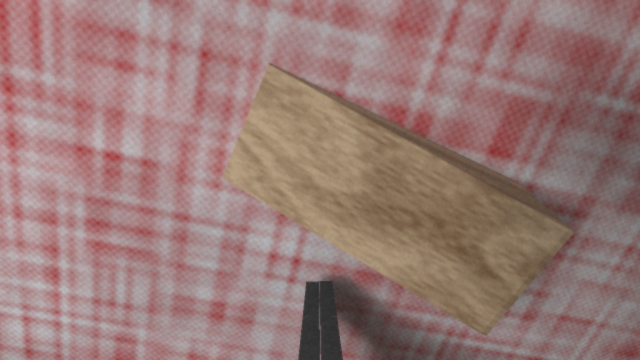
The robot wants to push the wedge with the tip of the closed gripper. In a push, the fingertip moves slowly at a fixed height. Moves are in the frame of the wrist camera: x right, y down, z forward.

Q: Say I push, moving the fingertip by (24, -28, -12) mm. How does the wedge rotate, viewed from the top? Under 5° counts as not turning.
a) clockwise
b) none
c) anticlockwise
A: b

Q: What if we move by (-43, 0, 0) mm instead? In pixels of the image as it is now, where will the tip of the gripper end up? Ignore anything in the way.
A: (201, 292)
